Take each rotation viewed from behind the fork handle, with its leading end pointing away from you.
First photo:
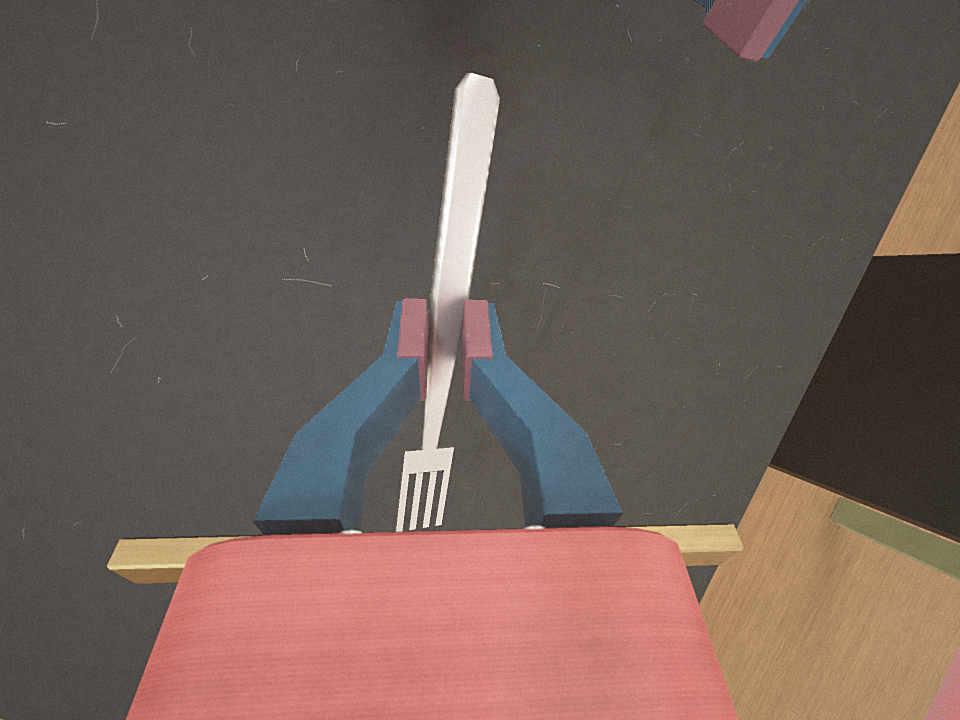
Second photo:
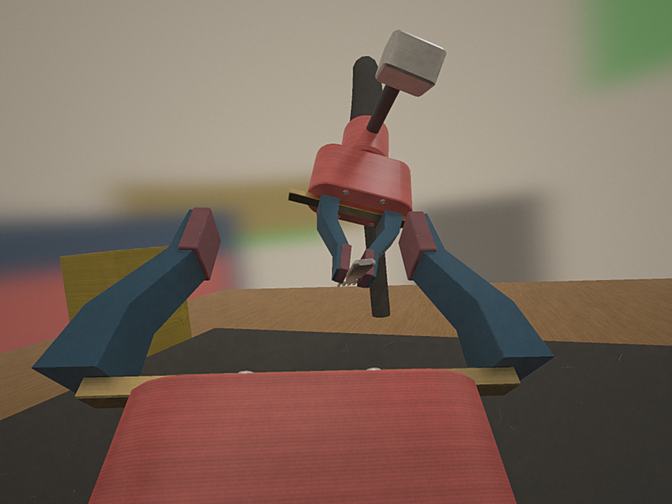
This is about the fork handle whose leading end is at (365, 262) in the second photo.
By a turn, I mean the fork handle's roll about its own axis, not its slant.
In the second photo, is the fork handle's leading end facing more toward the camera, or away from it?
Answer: toward
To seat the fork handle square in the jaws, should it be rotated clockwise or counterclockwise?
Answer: counterclockwise
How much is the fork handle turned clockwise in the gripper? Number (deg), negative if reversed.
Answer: 18
